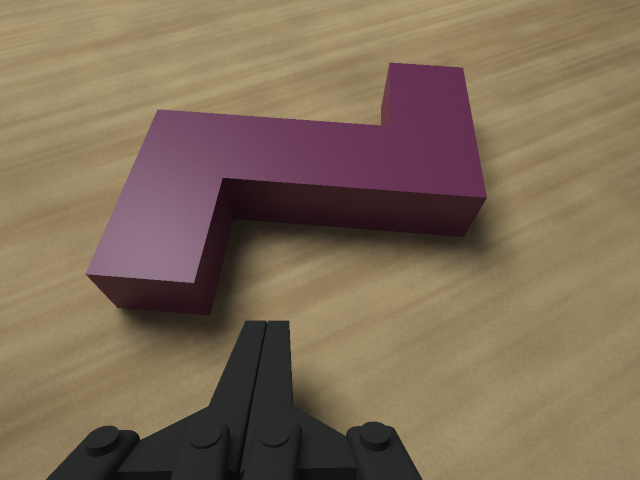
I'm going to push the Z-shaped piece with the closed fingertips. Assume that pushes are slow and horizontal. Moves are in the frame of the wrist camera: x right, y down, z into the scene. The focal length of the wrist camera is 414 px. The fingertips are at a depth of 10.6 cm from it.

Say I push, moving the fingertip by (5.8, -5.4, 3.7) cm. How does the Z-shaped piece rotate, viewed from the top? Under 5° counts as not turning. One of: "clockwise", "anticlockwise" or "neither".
anticlockwise

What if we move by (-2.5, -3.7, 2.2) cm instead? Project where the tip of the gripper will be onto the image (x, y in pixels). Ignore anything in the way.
(197, 213)

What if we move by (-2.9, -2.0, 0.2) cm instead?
(158, 275)
